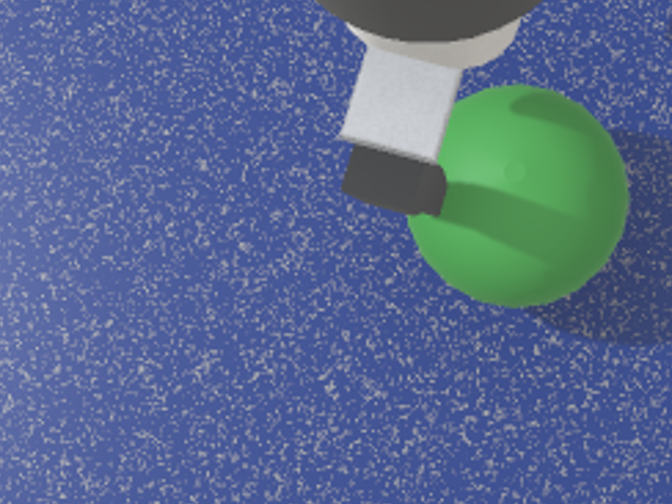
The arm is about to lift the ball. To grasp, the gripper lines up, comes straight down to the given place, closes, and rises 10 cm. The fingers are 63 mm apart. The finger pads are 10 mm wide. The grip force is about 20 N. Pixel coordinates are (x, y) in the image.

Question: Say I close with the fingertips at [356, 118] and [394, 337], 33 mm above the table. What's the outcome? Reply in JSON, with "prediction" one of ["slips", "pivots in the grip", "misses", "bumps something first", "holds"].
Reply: {"prediction": "misses"}
